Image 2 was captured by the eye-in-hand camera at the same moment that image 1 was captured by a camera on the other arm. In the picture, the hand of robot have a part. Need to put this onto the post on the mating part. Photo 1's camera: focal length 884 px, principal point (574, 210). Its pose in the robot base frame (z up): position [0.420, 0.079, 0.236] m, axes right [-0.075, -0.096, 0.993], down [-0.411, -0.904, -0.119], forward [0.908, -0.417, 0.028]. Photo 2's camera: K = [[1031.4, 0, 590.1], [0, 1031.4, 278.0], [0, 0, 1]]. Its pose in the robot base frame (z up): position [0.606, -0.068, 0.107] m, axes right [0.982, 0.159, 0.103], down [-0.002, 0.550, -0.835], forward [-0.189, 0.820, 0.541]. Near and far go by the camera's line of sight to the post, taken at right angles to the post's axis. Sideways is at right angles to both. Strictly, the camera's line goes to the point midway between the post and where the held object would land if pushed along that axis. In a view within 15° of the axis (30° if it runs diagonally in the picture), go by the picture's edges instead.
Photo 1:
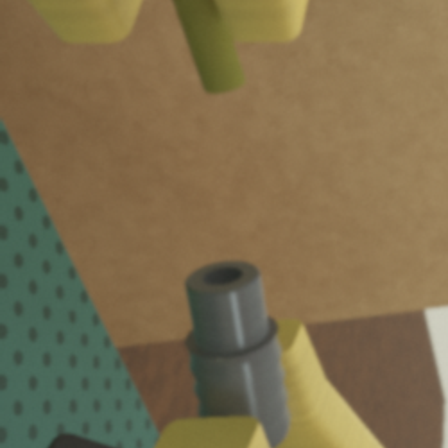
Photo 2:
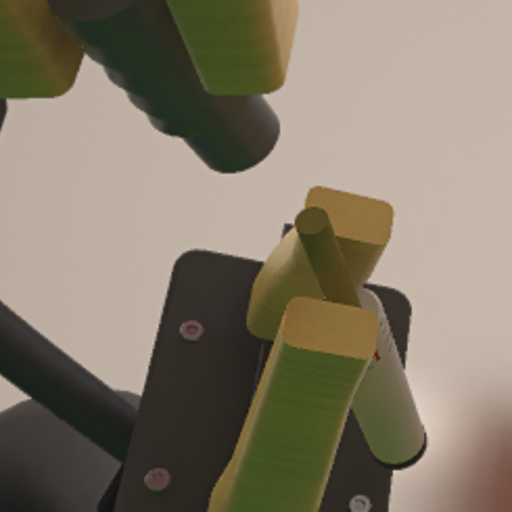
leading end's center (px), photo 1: (222, 276)
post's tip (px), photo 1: (224, 84)
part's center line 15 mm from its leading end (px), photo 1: (236, 361)
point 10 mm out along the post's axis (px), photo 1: (247, 151)
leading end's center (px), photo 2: (240, 138)
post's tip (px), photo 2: (311, 220)
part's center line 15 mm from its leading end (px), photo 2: (177, 62)
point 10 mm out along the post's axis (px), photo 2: (295, 179)
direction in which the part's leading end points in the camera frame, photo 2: [0.17, 0.45, 0.88]
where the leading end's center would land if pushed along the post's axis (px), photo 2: (300, 274)
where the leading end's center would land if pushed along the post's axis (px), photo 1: (150, 91)
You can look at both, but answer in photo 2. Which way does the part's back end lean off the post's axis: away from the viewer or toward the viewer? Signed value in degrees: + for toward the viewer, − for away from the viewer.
1
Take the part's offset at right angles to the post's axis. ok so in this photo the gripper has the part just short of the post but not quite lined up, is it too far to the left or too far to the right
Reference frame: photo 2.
too far to the left
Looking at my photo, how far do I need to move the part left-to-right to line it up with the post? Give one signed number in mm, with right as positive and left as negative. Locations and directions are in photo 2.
+4.5 mm
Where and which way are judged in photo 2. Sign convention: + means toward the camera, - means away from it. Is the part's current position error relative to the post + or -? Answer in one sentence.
The error is +.
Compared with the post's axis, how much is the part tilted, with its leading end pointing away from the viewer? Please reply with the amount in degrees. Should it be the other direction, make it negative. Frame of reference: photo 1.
5
